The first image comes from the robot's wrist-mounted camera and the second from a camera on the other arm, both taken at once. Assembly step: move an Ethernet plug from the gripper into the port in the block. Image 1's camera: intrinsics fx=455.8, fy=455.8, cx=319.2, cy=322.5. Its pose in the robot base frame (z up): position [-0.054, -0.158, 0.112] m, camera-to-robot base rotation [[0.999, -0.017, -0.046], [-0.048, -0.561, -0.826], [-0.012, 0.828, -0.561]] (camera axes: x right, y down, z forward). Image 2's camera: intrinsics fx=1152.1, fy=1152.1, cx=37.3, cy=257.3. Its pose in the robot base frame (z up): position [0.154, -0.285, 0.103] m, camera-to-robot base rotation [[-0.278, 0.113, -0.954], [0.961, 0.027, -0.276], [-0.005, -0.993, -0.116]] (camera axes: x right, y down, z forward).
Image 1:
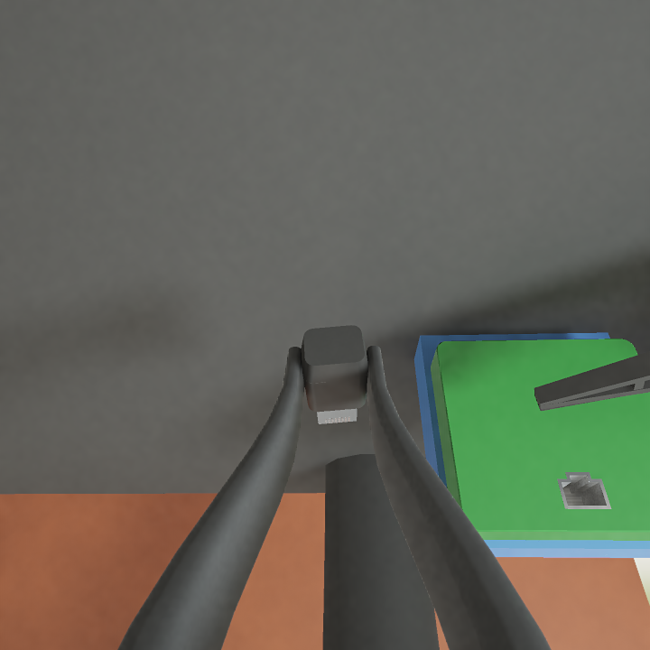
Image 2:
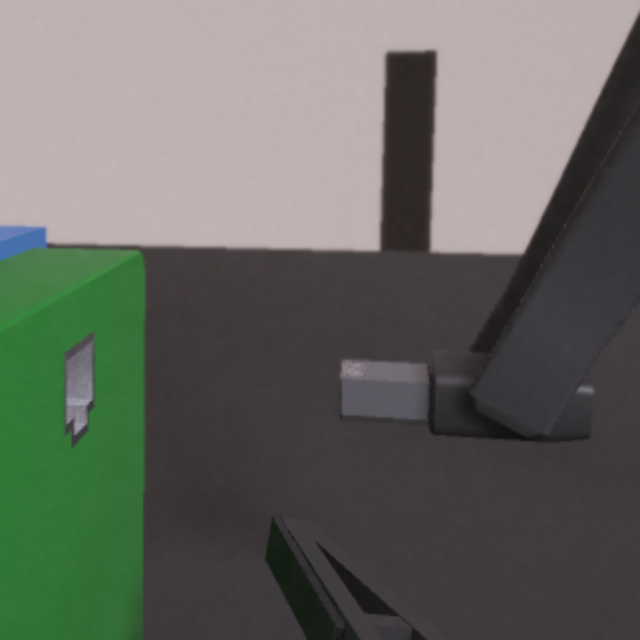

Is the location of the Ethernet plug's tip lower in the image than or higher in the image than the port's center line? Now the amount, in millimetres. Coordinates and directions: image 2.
1.4 mm higher
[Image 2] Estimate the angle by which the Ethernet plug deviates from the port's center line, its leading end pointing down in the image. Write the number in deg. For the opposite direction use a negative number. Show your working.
Leading end at (341, 386)
30 mm back along its center line: (520, 396)
If it were straight, that would be at (520, 396)
The difference has a component of 0.0 px up in the image
At about 5.83 px/mm, that's 0.0 / 5.83 = 0.0 mm
Its back end leans asin(0.0 / 30) = 0° that way
Final answer: 0
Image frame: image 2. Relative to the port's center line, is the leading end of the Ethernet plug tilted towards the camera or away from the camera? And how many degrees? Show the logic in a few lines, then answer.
If it were straight, the Ethernet plug would be seen about 89° from end-on
It's seen about 89° from end-on
Its back end leans 89 - 89 = 0°
Final answer: 0 degrees
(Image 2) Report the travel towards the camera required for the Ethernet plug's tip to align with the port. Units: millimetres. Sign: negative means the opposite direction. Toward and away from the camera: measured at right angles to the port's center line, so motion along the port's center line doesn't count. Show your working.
Image 2: leading end at (341, 386), port at (79, 381)
Image 1: leading end at (336, 412), port at (583, 493)
Let g be the gap along the axis, d the offset away from image 2's camera, and s the offset downward in image 2
s ≈ -1.4 mm
In image 2 it looks 46.9 mm out along the axis: 0.97 g + 0.24 d = 46.9
In image 1 it looks -43.3 mm out along the axis: 0.48 g - 0.68 d + 0.55 s = -43.3
Solving: g = 28.0 mm, d = 82.3 mm
Final answer: +82.3
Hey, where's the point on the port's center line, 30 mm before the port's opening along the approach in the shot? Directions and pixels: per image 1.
(630, 466)
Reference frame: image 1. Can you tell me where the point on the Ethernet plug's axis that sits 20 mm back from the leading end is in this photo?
(335, 383)
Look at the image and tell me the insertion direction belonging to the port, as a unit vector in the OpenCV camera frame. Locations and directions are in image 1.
[0.05, 0.56, 0.83]
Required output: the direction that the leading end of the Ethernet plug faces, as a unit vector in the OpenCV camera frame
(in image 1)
[0.05, 0.56, 0.83]
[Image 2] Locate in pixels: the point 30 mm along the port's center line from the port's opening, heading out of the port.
(343, 396)
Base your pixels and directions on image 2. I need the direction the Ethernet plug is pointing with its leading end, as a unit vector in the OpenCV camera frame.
[-0.96, -0.03, 0.28]
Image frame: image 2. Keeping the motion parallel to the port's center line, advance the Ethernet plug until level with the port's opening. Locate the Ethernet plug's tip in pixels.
(185, 377)
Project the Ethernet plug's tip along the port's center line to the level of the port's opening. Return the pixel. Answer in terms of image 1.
(337, 444)
